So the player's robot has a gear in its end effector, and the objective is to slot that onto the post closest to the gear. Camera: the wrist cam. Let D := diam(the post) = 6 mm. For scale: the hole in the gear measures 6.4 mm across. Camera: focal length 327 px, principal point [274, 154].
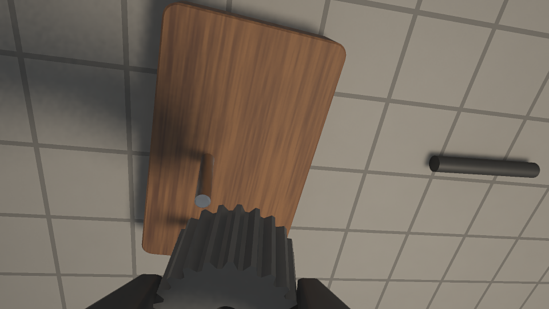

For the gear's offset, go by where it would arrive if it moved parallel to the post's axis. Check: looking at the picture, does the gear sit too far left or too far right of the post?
Too far right
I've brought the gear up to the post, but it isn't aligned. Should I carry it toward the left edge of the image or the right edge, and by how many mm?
The left edge, 11.7 mm
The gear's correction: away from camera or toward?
Away from the camera.
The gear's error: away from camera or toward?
Toward the camera.
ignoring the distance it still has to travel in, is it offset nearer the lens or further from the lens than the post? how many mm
nearer the lens, 1.9 mm
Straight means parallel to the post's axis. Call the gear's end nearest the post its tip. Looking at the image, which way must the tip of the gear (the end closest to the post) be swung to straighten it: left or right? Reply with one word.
left
